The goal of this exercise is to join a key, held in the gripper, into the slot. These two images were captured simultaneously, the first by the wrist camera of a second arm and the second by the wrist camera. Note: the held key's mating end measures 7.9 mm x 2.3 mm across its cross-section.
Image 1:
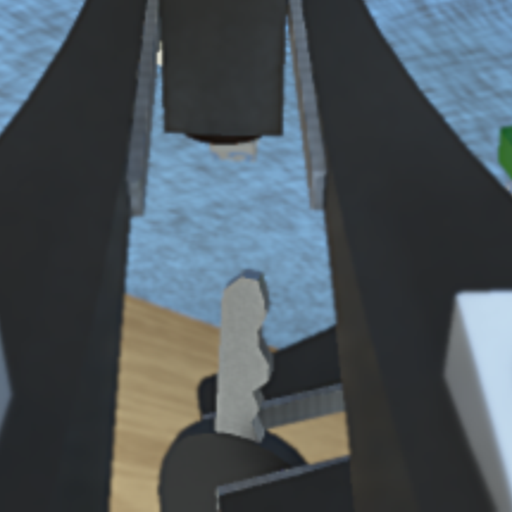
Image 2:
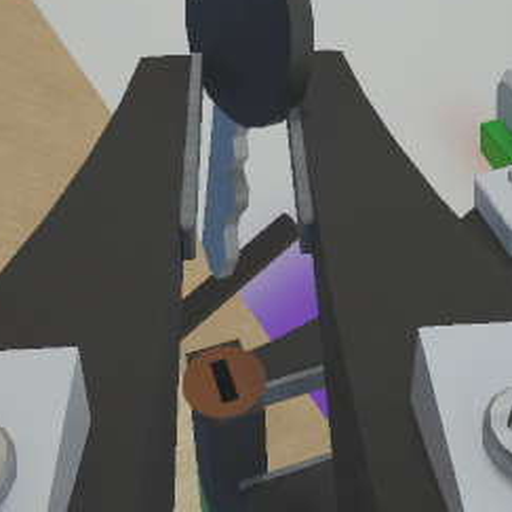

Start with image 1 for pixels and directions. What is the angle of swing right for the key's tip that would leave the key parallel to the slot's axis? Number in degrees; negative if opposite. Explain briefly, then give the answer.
Tip at [252, 274]
30 mm back along its center line: [242, 449]
If it were straight, that would be at [250, 426]
The difference has a component of 9.1 px left
At about 6.54 px/mm, that's 9.1 / 6.54 = 1.4 mm
Its rear end leans asin(1.4 / 30) = 3° that way, so its tip points right
So: -3
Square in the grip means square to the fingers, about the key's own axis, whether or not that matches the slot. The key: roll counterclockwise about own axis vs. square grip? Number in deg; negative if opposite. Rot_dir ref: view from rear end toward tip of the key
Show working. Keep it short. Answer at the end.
Across its tip, its midline runs from [244, 272] to [260, 276]
Square in the fingers, that would run from [244, 275] to [260, 273]
So it's rolled about 31° counterclockwise
So: 31
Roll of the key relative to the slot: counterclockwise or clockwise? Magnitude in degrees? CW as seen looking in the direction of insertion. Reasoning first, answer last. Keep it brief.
Across its tip, its midline runs from [244, 272] to [260, 276]
Matched to the slot, that would run from [243, 273] to [260, 274]
So it's rolled about 15° counterclockwise
So: 15° counterclockwise
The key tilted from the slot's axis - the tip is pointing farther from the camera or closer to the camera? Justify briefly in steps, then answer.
Tip at [252, 274]
30 mm back along its center line: [242, 449]
If it were straight, that would be at [250, 426]
The difference has a component of 24.1 px closer to the camera
At about 5.76 px/mm, that's 24.1 / 5.76 = 4.2 mm
Its rear end leans asin(4.2 / 30) = 8° that way, so its tip points farther from the camera
So: farther
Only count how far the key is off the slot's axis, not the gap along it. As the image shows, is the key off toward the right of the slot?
Yes
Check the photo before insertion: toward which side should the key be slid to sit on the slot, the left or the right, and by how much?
The left, 3.6 mm
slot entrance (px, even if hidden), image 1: [226, 114]
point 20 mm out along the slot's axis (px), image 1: [226, 236]
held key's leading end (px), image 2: [220, 272]
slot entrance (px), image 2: [224, 380]
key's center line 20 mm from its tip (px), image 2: [231, 154]
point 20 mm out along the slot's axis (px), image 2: [217, 289]
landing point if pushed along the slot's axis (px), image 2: [228, 398]
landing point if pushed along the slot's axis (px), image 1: [253, 114]
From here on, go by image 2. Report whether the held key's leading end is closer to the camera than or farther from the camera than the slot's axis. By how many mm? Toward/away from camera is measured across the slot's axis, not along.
3.6 mm closer
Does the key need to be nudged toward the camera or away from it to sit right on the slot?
Away from it
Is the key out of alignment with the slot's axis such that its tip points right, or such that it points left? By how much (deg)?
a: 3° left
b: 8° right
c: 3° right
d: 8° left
d
